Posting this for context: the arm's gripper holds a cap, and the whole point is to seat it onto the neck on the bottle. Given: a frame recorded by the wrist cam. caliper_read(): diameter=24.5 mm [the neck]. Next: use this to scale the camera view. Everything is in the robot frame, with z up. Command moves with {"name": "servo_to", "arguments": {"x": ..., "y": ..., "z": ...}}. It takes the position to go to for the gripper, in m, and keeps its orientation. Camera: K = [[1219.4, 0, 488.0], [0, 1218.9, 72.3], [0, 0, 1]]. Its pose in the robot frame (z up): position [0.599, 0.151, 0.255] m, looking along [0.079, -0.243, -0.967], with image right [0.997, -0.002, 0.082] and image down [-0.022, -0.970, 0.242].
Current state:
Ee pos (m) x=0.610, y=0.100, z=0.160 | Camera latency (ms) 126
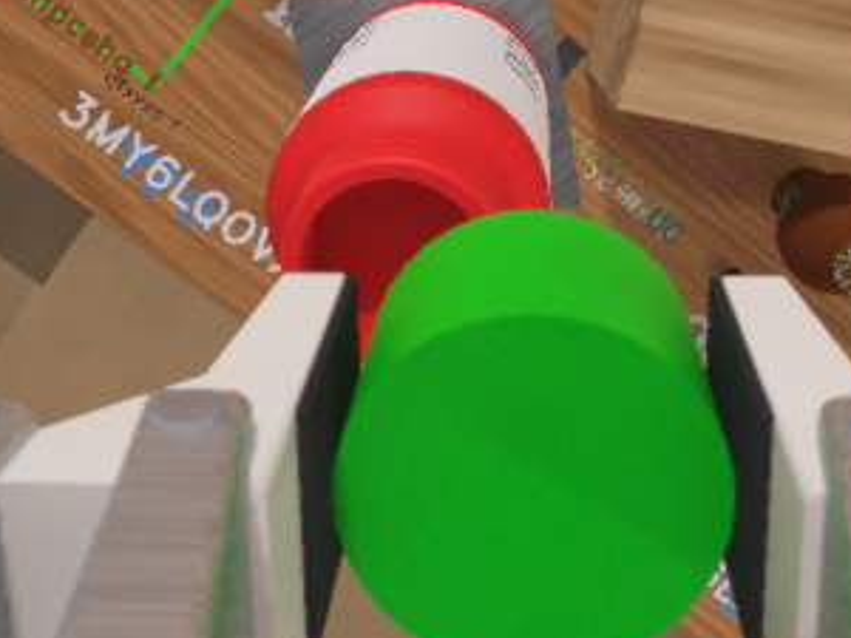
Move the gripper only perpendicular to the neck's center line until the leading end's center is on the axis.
{"name": "servo_to", "arguments": {"x": 0.595, "y": 0.101, "z": 0.158}}
